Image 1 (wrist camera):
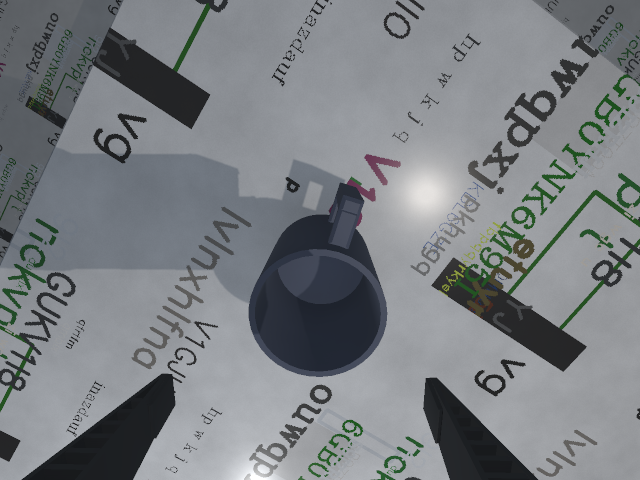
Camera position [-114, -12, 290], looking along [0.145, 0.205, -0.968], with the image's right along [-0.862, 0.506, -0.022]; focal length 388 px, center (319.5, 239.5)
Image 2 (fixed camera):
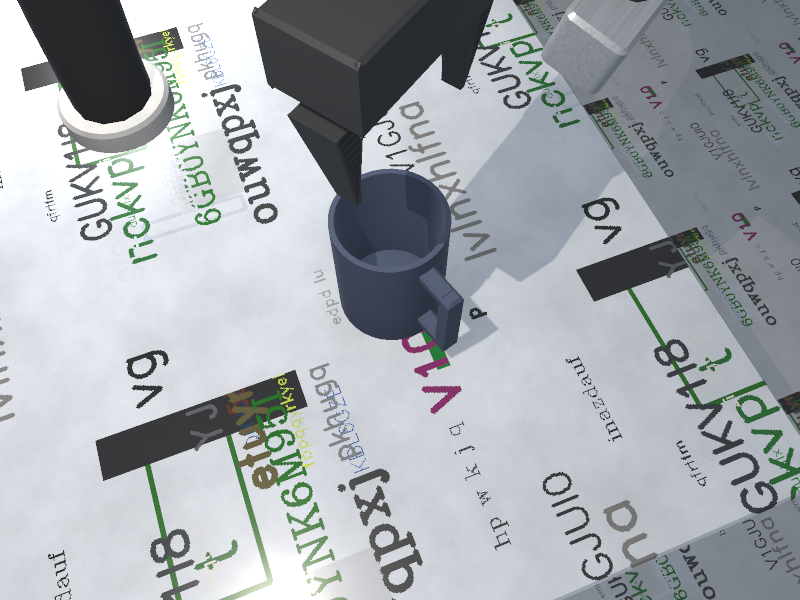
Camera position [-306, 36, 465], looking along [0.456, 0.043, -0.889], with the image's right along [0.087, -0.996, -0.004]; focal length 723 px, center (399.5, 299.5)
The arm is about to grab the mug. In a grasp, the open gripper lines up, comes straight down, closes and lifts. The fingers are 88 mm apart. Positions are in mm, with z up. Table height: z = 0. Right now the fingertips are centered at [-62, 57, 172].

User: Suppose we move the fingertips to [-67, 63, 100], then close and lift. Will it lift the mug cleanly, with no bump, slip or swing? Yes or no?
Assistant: No

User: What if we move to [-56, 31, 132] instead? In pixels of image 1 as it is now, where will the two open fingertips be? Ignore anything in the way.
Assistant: [164, 293] and [363, 295]

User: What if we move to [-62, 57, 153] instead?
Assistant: [192, 360] and [412, 363]
